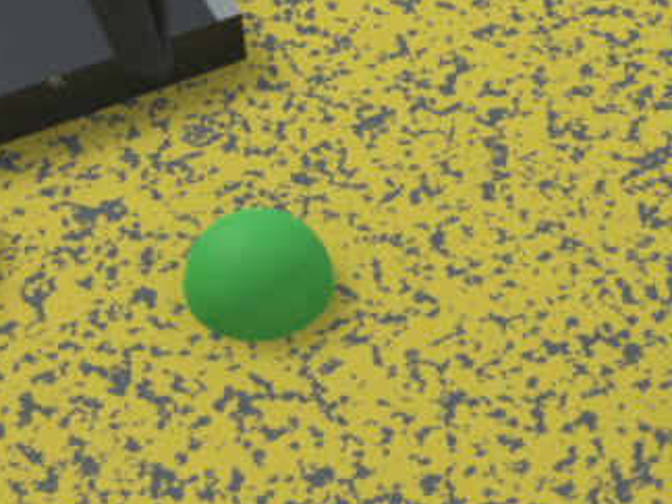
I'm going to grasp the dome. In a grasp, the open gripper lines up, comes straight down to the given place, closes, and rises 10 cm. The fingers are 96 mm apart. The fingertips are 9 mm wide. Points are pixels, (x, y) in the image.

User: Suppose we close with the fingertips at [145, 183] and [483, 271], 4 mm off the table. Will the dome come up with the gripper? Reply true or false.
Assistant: false
